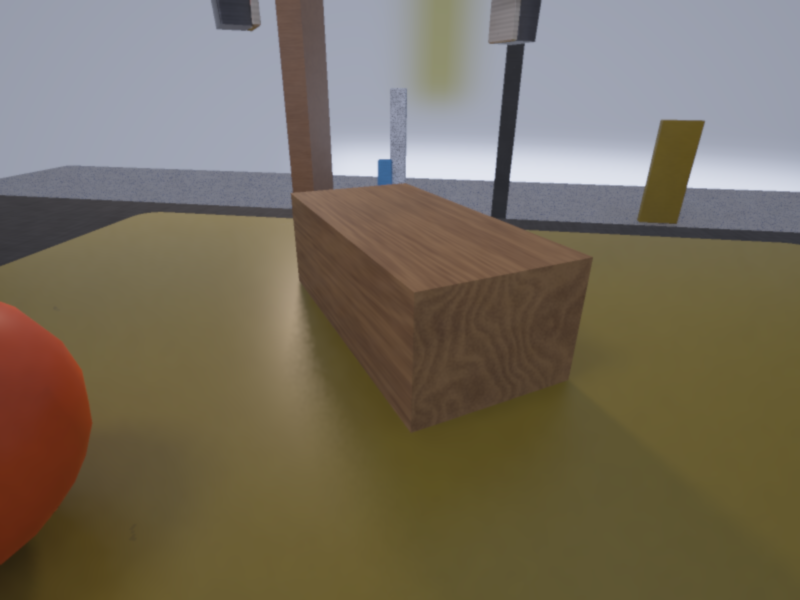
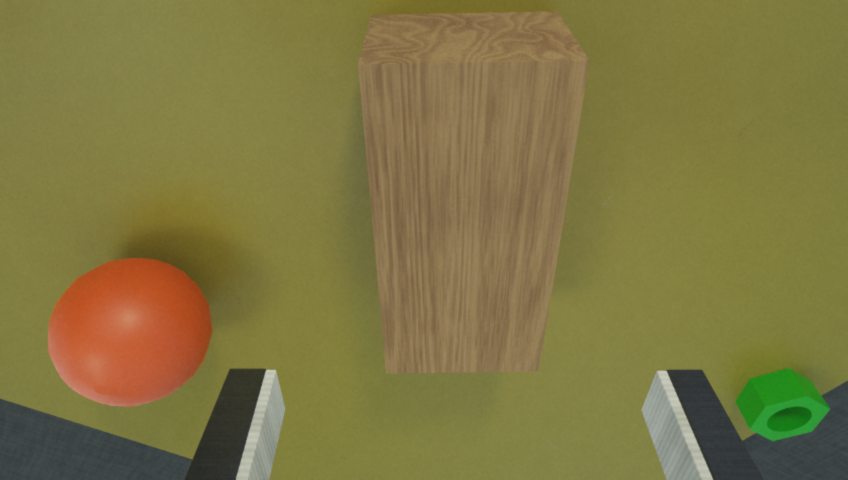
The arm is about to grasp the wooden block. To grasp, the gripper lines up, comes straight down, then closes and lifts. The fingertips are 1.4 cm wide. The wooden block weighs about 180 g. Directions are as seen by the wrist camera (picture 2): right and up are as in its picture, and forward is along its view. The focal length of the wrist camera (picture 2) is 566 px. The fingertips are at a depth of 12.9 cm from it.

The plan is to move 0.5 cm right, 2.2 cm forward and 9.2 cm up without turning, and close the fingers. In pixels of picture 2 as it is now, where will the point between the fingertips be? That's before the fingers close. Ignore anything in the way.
(476, 26)

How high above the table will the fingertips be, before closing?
2.8 cm

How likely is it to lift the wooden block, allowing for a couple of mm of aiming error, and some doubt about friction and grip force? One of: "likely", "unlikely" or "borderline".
borderline

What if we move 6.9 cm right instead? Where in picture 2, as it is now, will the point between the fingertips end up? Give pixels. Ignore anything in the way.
(766, 389)

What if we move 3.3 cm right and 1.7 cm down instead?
(609, 463)

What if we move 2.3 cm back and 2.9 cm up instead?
(473, 265)

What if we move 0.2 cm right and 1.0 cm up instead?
(473, 346)
